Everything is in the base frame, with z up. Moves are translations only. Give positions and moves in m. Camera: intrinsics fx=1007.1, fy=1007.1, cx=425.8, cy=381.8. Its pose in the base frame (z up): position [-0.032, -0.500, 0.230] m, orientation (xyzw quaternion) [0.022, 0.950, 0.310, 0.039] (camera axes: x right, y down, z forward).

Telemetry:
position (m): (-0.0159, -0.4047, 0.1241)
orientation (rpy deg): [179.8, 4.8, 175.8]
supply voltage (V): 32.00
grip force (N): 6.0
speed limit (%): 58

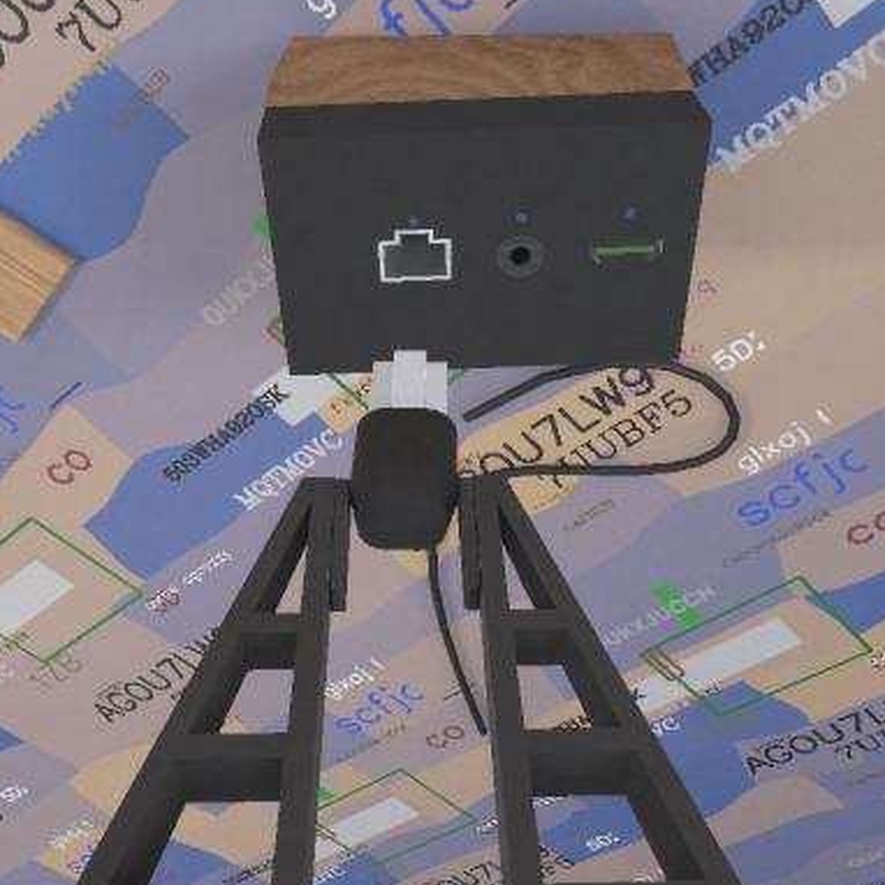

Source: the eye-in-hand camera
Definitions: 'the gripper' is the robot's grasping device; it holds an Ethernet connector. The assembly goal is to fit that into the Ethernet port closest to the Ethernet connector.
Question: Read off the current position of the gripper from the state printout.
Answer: (-0.0159, -0.4047, 0.1241)
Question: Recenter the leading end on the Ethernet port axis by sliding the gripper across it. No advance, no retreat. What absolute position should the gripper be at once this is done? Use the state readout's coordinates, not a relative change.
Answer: (-0.0170, -0.4015, 0.1240)
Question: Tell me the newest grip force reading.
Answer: 6.0 N
